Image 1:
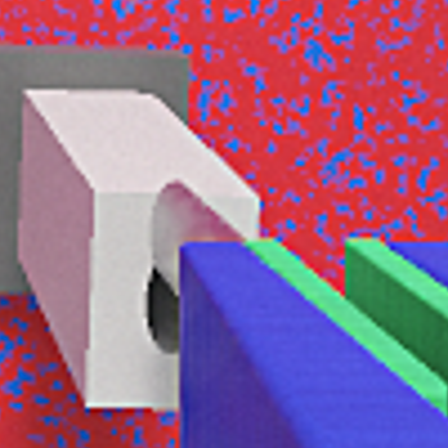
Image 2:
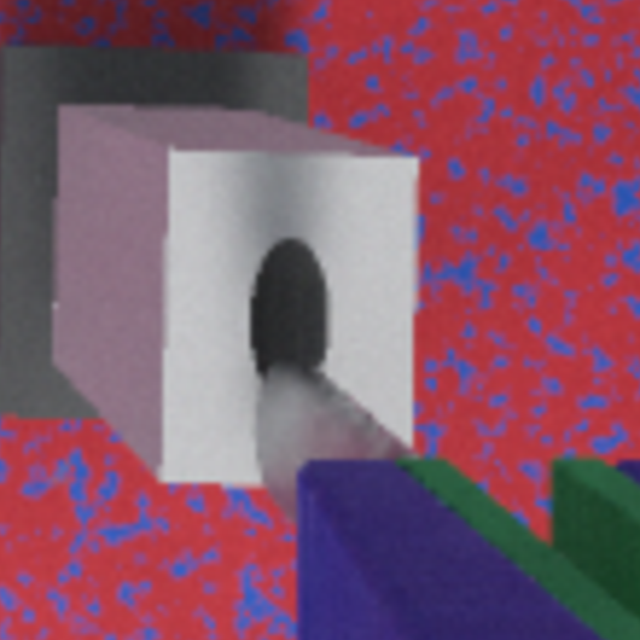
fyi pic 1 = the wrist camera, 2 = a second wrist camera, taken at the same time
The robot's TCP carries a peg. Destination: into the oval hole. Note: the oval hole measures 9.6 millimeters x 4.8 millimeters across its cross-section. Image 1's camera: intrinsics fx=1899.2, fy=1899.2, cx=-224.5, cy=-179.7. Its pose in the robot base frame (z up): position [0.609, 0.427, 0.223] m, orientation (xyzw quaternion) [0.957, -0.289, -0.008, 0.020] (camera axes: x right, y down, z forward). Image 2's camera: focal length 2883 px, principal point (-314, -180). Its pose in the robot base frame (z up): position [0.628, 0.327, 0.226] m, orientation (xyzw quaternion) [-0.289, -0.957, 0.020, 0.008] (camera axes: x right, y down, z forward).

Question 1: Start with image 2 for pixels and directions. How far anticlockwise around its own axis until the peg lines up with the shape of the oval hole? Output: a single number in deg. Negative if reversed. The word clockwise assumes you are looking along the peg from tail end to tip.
-2
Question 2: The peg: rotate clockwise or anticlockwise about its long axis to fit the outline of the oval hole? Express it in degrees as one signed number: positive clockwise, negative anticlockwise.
2
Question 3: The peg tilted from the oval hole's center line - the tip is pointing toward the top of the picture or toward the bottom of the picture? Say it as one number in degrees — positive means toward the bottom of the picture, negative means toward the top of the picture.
-2
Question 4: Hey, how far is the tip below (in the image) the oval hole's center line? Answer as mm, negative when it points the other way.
6.5
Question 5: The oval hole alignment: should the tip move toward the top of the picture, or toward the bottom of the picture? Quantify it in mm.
up, 6.5 mm
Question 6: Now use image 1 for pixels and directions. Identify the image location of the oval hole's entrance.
(172, 301)
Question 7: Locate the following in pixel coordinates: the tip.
(174, 231)
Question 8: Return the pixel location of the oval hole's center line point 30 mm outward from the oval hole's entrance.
(256, 422)
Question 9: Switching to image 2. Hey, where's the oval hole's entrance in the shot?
(289, 319)
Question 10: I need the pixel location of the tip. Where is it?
(291, 431)
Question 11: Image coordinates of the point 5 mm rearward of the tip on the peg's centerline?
(309, 449)
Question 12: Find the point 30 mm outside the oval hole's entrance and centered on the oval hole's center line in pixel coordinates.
(420, 399)
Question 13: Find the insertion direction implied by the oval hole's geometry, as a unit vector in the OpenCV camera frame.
[0.00, 0.04, 1.00]
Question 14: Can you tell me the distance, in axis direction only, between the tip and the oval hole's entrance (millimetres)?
0.3 mm
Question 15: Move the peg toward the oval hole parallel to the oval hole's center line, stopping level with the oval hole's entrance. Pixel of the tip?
(290, 430)
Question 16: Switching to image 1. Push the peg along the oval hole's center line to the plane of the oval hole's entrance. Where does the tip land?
(173, 230)
